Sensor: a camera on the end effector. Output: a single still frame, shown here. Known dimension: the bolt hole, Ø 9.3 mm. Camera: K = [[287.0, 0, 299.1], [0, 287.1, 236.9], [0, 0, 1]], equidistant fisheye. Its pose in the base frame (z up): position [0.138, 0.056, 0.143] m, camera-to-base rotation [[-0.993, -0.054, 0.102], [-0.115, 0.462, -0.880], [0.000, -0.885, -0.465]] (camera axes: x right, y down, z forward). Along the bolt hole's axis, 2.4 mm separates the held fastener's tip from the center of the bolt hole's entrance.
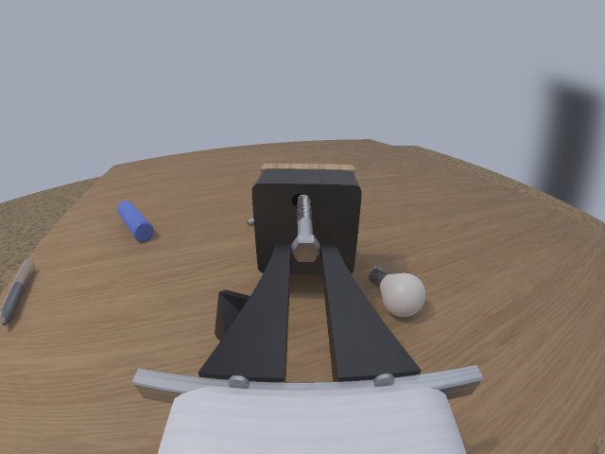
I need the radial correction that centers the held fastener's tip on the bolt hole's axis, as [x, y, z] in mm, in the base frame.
[2.9, 0.2, -1.4]

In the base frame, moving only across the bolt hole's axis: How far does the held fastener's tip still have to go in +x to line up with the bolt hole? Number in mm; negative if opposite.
2.9

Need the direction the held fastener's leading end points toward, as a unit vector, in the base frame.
[0.12, -0.99, 0.12]

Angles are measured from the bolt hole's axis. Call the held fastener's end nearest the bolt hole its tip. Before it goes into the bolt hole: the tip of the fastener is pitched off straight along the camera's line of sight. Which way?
Toward the lens

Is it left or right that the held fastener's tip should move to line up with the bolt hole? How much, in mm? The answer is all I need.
left, 2.8 mm

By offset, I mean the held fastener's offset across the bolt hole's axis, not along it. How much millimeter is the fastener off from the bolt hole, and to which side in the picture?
2.8 mm to the right

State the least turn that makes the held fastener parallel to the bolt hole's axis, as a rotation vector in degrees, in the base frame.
[7, 0, -3]

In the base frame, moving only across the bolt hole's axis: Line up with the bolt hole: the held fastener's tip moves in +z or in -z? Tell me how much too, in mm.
-z, 1.4 mm

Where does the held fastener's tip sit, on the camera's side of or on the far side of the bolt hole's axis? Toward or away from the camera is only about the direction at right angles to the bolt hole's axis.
camera's side

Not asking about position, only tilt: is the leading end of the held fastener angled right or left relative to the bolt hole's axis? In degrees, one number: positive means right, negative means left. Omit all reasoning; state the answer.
-3

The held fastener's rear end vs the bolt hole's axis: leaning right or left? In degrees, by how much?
right, 3 deg
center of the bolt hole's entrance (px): [299, 200]
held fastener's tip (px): [303, 200]
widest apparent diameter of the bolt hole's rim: 15 px
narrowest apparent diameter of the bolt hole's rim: 14 px
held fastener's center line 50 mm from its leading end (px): [305, 248]
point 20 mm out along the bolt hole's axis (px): [297, 213]
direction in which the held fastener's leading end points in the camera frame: [-0.01, -0.56, 0.83]
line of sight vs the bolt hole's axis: 21 deg
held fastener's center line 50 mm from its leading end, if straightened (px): [300, 238]
